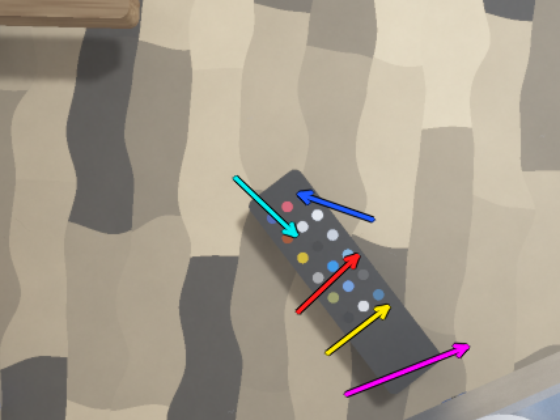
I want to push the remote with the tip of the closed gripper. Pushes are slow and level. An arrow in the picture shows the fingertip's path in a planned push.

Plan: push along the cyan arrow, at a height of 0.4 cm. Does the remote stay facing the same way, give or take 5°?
Yes
